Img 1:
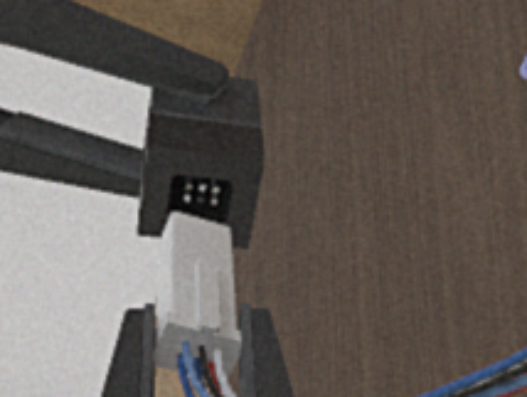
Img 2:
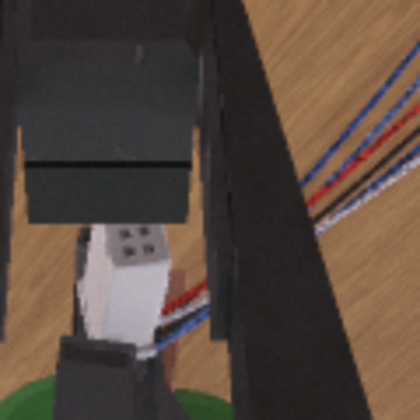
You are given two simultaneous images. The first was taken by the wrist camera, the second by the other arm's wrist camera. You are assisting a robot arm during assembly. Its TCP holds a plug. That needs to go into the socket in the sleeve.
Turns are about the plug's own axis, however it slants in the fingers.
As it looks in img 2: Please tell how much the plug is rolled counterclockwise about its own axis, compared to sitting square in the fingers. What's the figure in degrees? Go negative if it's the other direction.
20

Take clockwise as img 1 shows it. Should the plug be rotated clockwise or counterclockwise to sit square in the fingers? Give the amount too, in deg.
counterclockwise, 20°

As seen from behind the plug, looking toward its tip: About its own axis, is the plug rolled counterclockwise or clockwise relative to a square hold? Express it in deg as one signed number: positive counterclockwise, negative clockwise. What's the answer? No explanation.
-20

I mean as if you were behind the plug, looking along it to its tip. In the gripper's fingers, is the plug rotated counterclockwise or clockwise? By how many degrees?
clockwise, 20°
